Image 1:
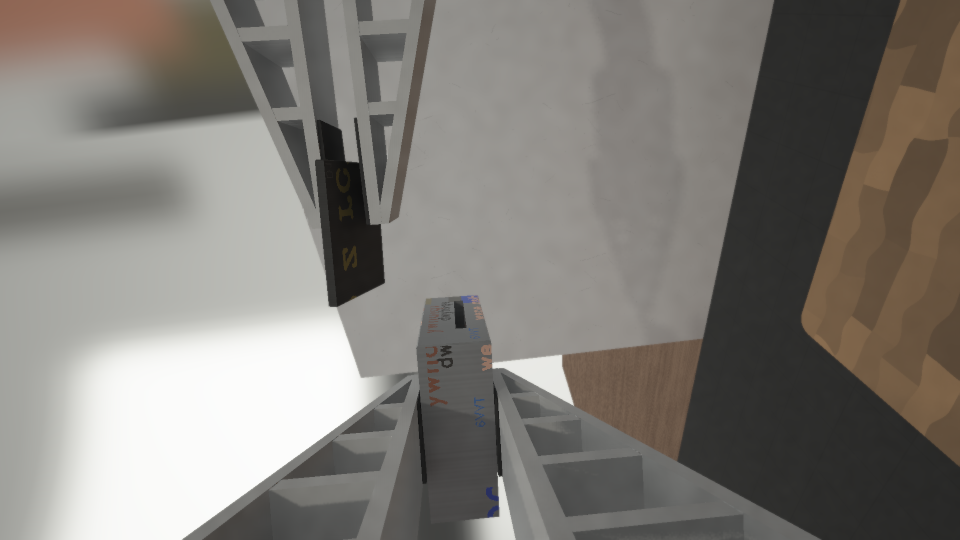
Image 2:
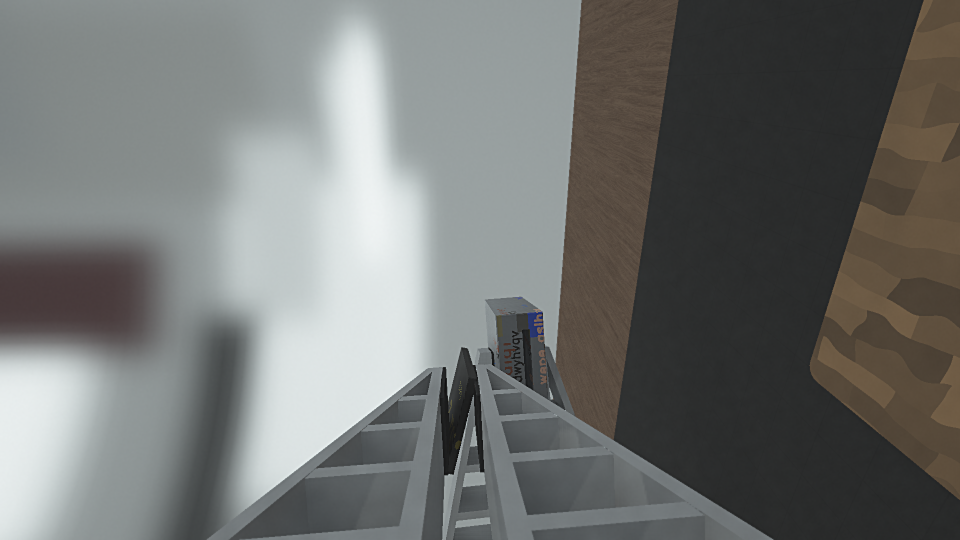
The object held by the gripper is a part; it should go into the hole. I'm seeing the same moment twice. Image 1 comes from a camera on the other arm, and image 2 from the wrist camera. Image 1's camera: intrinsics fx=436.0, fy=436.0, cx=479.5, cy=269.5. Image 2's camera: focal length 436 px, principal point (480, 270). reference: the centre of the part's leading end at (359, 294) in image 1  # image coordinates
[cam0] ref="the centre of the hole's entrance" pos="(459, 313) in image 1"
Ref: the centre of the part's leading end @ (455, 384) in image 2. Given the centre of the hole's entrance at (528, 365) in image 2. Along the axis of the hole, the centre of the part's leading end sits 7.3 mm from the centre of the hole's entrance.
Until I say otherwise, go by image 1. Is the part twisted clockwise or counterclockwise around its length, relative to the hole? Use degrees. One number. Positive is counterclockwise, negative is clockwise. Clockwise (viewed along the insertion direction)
-18

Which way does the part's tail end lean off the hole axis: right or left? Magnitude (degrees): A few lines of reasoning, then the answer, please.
Leading end at (359, 294)
30 mm back along its center line: (349, 170)
If it were straight, that would be at (346, 170)
The difference has a component of 3.4 px right
At about 4.38 px/mm, that's 3.4 / 4.38 = 0.8 mm
Its tail end leans asin(0.8 / 30) = 2° that way, so its leading end points left
Answer: 2° right

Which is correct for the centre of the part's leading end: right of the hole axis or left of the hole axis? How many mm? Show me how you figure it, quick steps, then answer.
Leading end at (359, 294), hole at (459, 313)
Gap along the axis ≈ 7.3 mm
Pushed straight in, it lands at (362, 321)
Its miss has a component of 97.1 px left
Scale that way ≈ 3.96 px/mm
Offset = 97.1 / 3.96 = 24.5 mm
Answer: 24.5 mm left

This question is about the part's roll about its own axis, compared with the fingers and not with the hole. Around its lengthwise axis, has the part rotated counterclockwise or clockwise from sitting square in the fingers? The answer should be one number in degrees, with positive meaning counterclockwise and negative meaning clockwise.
-17

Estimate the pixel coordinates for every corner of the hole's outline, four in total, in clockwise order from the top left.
(453, 301), (462, 300), (466, 327), (455, 328)

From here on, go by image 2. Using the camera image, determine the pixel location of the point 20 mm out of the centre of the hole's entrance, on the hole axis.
(540, 385)

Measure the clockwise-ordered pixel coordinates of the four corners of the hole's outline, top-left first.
(521, 329), (529, 329), (534, 401), (526, 402)

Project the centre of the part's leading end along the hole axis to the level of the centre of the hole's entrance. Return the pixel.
(455, 377)

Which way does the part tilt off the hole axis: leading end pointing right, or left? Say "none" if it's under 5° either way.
none
